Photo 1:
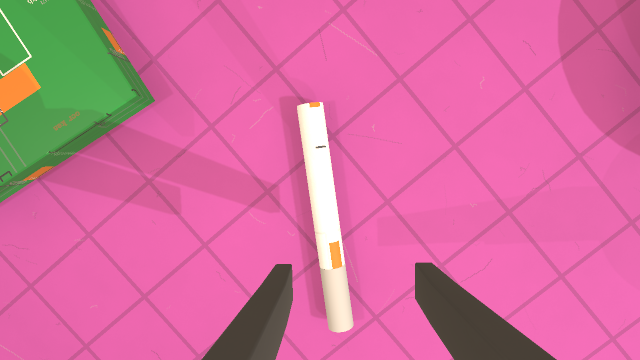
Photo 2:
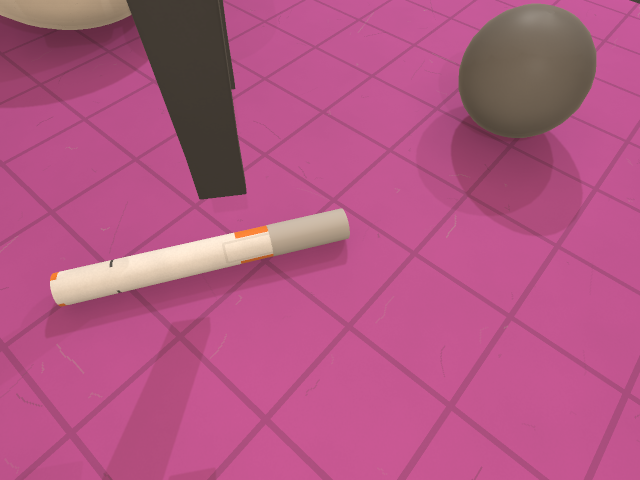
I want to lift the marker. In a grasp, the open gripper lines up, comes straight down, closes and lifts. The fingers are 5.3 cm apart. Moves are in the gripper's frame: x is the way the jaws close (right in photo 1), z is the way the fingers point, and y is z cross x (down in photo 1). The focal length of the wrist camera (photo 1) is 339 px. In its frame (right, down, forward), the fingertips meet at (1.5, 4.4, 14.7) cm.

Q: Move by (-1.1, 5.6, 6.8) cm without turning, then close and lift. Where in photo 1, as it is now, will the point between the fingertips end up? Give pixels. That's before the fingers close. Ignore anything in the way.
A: (329, 325)

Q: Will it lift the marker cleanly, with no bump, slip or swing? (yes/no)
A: yes

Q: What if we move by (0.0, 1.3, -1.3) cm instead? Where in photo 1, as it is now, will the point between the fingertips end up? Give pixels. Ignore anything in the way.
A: (356, 325)

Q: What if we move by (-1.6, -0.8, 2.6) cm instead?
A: (318, 247)
